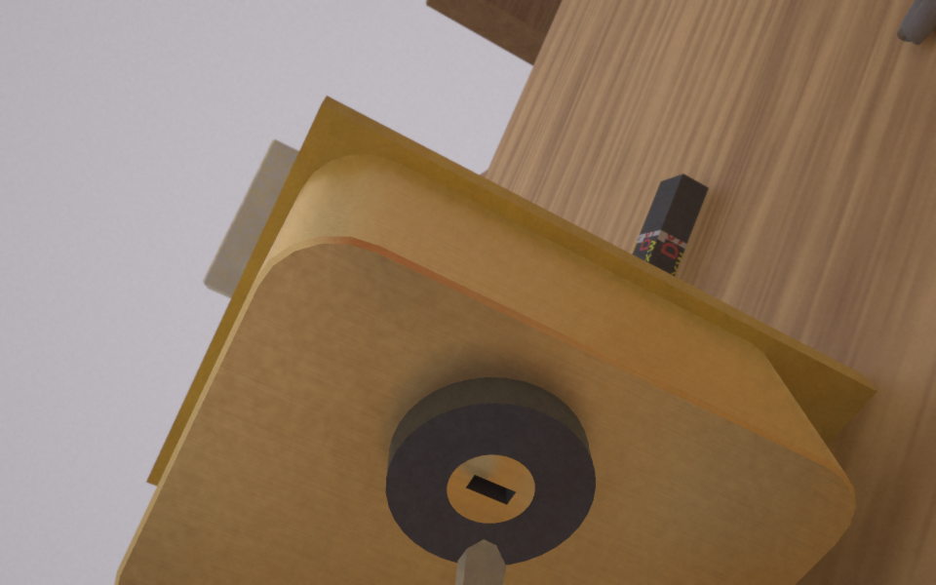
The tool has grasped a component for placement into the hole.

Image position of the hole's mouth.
[490, 489]

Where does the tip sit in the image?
[485, 548]

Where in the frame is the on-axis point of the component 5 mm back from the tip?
[483, 576]

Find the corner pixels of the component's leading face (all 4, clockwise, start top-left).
[483, 539], [496, 545], [487, 556], [474, 551]

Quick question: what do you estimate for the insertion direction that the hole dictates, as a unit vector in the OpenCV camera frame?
[-0.02, -0.45, 0.89]

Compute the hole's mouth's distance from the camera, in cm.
11.5 cm

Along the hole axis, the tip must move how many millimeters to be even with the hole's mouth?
7 mm

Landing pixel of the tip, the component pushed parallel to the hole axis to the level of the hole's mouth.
[483, 510]

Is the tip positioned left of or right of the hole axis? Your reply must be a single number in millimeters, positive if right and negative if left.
-1

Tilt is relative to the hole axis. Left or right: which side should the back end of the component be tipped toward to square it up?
Right

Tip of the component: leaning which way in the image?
Right

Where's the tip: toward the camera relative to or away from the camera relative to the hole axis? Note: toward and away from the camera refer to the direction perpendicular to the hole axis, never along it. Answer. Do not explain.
away

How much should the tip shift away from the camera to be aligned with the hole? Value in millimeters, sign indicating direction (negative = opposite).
-4

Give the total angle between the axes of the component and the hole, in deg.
6
